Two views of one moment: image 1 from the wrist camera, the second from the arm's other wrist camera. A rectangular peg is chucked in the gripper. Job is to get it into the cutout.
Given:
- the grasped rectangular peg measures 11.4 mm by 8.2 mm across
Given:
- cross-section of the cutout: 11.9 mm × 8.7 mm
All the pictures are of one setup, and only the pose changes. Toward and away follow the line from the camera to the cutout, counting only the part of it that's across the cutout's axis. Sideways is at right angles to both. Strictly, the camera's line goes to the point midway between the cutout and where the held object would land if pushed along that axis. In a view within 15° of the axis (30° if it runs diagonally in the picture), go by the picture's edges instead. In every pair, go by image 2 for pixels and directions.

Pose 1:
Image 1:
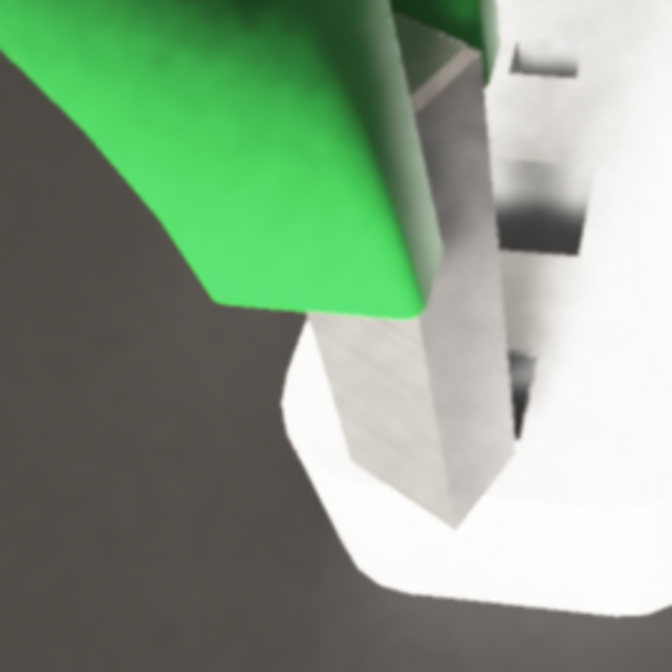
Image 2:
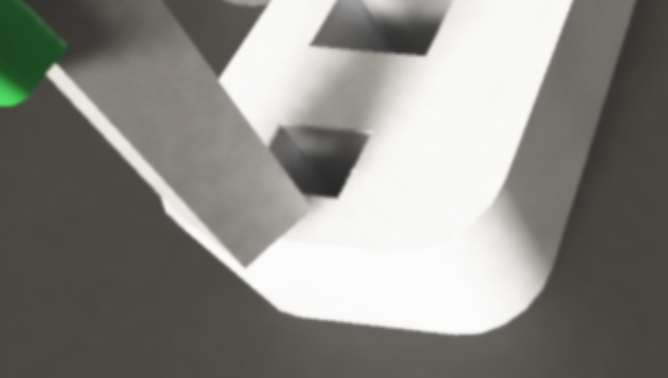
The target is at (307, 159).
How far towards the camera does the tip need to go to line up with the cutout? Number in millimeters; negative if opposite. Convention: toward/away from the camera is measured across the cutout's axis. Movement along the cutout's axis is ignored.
-5

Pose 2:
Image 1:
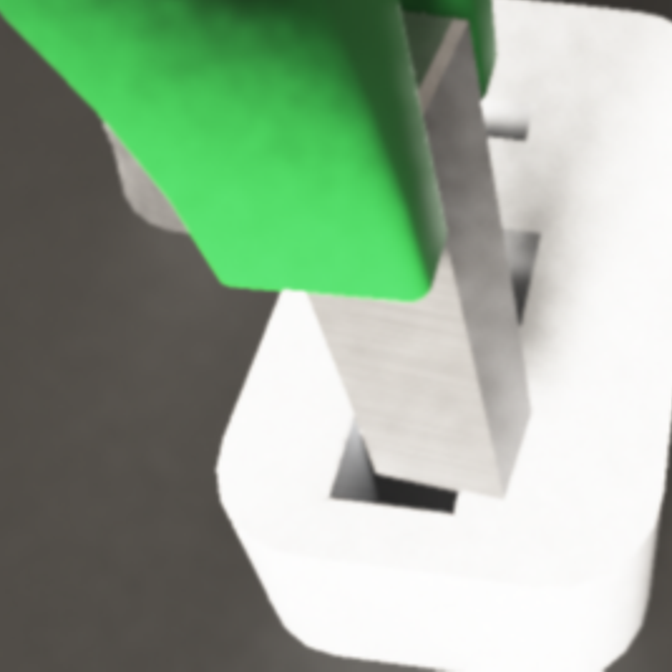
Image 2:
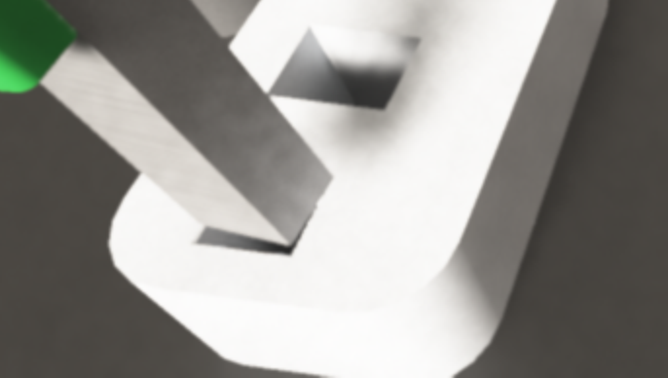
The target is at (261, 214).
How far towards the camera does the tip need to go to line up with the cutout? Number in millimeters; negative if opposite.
-7
